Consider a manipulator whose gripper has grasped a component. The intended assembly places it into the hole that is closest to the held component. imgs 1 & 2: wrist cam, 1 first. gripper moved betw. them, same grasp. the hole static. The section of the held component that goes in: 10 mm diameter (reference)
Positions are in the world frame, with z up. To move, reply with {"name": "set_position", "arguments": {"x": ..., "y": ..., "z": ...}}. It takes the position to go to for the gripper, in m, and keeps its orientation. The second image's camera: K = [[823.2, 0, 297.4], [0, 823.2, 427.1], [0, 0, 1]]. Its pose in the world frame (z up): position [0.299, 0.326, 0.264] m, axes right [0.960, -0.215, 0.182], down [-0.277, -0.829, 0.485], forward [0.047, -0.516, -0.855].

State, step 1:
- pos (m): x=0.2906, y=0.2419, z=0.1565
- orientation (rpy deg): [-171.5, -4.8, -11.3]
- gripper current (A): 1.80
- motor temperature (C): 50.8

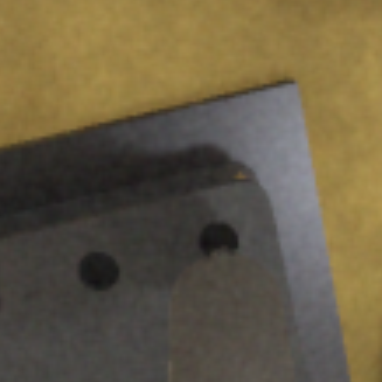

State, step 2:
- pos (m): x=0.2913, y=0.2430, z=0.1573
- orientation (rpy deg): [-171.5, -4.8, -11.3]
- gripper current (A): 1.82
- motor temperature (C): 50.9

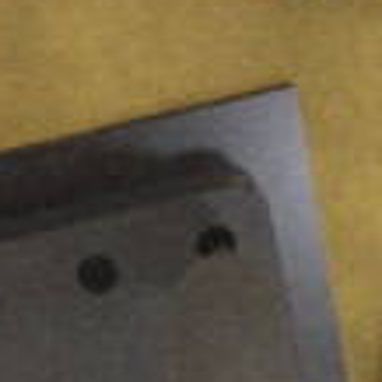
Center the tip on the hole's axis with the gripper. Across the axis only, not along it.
{"name": "set_position", "arguments": {"x": 0.2910, "y": 0.2444, "z": 0.1573}}
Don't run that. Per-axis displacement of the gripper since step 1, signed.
x=0.0007, y=0.0011, z=0.0008
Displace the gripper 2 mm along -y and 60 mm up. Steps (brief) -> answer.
Now at x=0.2913, y=0.2430, z=0.1573
Move by x=0.0000, y=-0.0020, z=0.0600
x: 0.2913 + 0.0000 = 0.2913
y: 0.2430 - 0.0020 = 0.2410
z: 0.1573 + 0.0600 = 0.2173
Final answer: {"name": "set_position", "arguments": {"x": 0.2913, "y": 0.2410, "z": 0.2173}}
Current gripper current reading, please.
1.82 A
